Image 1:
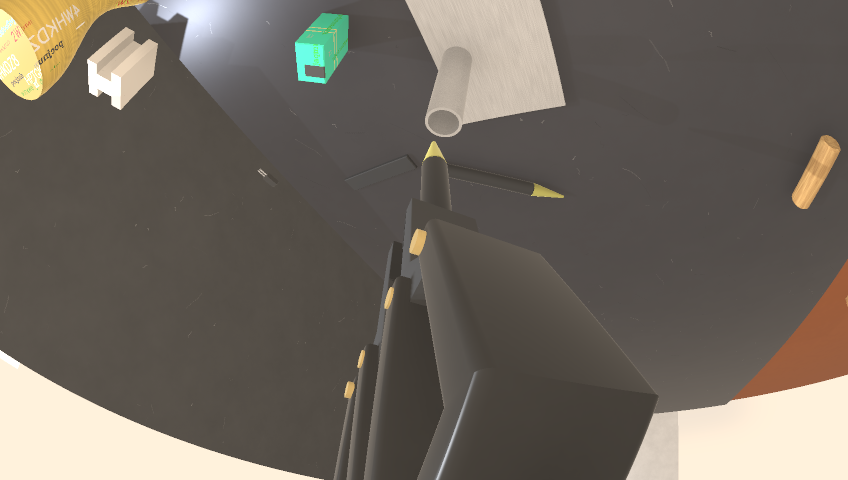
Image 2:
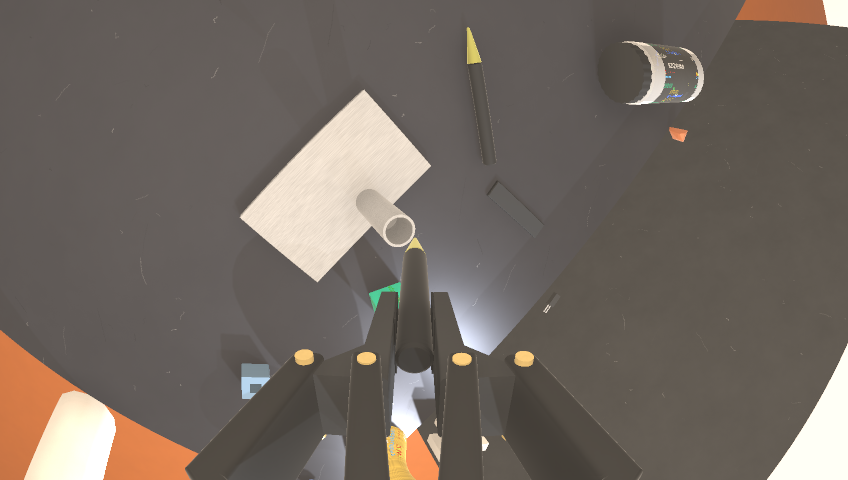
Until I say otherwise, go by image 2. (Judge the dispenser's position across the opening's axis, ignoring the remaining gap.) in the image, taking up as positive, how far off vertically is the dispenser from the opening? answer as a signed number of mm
-1.6 mm
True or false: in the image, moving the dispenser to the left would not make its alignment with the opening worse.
True
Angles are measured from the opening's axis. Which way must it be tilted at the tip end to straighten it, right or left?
left
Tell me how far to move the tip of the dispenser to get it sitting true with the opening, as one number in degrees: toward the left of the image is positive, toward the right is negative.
21°
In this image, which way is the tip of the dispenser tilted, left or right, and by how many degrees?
Right, 21 degrees
